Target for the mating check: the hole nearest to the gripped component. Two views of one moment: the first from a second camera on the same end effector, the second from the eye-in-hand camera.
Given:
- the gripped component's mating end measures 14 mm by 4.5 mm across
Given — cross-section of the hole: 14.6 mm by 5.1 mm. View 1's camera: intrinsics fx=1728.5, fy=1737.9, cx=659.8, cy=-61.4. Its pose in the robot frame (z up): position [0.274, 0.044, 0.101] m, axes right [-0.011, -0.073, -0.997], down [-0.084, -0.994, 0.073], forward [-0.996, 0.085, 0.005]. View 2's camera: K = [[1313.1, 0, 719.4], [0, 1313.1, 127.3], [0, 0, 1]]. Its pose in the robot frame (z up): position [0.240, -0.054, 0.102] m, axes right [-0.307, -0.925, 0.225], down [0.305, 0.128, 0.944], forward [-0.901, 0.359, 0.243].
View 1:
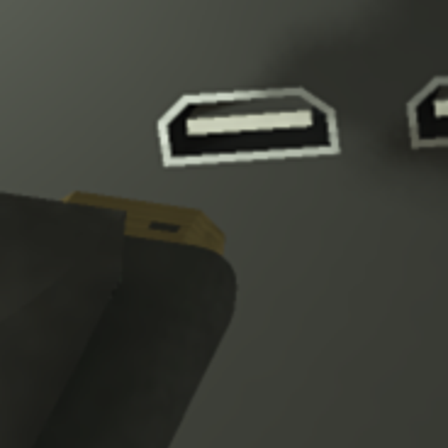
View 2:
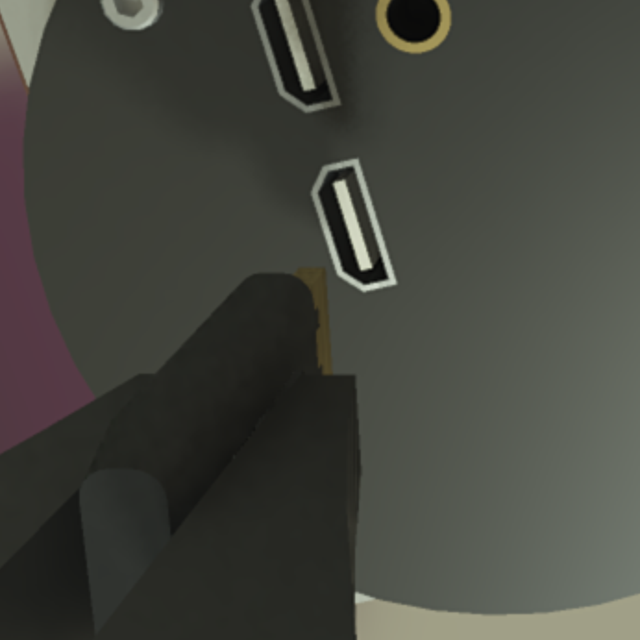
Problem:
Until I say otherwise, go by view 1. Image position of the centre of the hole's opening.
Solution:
(247, 125)
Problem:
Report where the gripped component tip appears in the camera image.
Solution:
(136, 225)
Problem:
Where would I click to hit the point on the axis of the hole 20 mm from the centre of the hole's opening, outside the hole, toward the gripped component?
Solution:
(192, 214)
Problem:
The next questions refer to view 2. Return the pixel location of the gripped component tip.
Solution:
(308, 330)
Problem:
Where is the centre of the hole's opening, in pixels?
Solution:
(351, 227)
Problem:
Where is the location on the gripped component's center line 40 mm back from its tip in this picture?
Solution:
(150, 545)
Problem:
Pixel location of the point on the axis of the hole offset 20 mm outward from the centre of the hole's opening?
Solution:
(301, 289)
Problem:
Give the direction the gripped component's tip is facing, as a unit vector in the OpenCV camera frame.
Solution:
[-0.01, -0.25, 0.97]
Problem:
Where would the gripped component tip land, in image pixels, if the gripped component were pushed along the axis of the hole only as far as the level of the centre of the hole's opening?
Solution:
(360, 259)
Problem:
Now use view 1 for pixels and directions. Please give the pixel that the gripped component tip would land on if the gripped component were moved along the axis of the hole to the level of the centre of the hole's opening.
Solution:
(203, 128)
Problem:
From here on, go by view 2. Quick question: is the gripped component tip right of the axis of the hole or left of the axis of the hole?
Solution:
right
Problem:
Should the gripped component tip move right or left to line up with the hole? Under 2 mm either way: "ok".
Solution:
ok
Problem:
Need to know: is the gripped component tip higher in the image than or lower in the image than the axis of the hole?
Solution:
lower
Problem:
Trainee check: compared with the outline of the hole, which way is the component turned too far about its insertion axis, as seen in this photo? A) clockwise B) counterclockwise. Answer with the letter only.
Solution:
A
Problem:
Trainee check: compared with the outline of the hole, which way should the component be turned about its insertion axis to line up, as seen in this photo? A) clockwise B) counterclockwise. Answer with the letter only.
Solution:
B
